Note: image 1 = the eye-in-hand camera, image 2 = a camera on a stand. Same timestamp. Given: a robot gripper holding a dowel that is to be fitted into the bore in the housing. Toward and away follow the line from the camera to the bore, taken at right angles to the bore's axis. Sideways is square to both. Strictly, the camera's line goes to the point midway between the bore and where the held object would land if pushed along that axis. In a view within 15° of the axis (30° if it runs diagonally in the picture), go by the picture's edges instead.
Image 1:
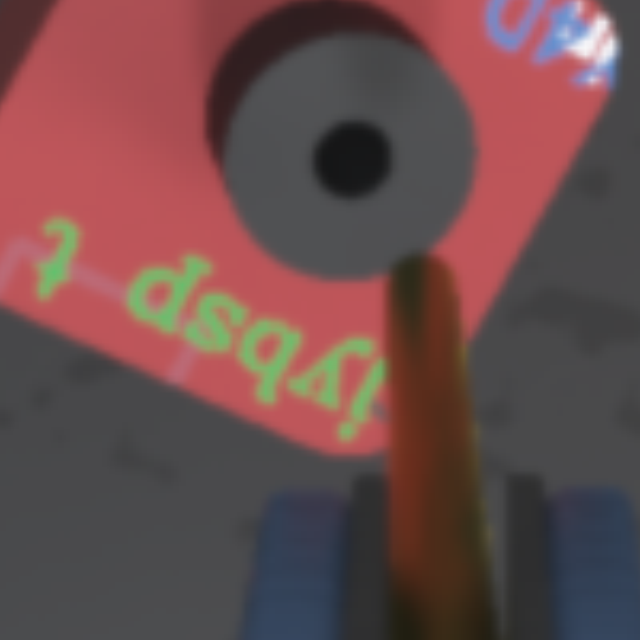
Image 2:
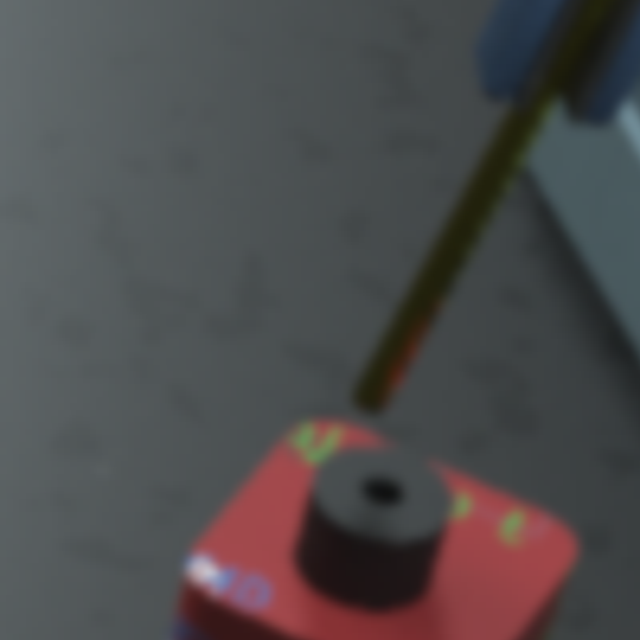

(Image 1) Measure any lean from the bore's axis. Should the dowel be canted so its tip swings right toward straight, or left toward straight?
Left
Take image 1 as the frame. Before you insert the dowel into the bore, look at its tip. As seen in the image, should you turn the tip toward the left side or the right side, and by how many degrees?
The left side, 6 degrees
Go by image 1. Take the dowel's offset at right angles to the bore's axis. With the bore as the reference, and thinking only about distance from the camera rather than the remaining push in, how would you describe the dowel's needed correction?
Closer to the camera
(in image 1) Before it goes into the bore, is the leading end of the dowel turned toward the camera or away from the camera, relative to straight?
away
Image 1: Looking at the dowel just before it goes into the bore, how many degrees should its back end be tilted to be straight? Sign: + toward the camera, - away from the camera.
-8°
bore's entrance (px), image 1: (352, 159)
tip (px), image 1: (421, 288)
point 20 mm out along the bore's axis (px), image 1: (414, 265)
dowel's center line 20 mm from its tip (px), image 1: (428, 392)
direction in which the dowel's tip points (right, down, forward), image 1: [-0.05, -0.12, 0.99]
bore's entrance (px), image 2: (383, 491)
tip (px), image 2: (368, 401)
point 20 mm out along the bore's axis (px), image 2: (422, 349)
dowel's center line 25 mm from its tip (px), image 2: (458, 238)
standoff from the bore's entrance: 8 mm
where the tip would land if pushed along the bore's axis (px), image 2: (353, 453)
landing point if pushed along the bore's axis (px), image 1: (397, 248)
